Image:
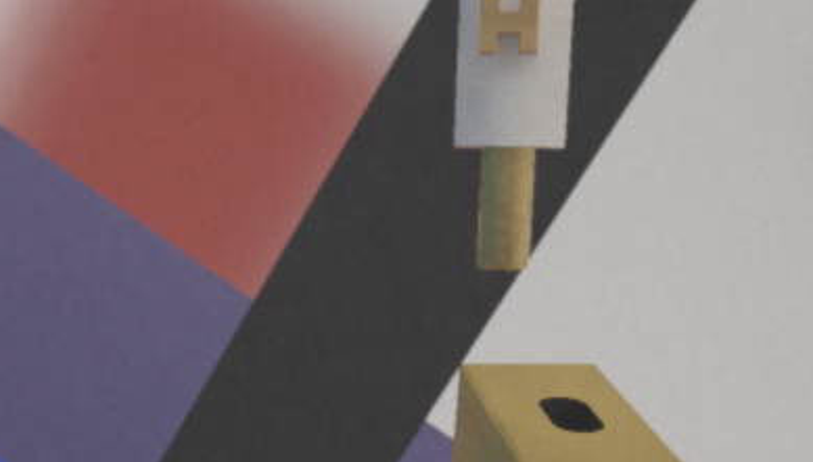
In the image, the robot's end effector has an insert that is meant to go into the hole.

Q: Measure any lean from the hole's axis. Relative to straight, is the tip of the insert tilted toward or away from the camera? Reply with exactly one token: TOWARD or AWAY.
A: TOWARD
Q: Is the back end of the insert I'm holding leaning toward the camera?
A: No.
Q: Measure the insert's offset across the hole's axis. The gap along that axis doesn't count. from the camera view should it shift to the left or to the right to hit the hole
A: to the right
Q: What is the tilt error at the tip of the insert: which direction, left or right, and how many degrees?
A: Right, 3°
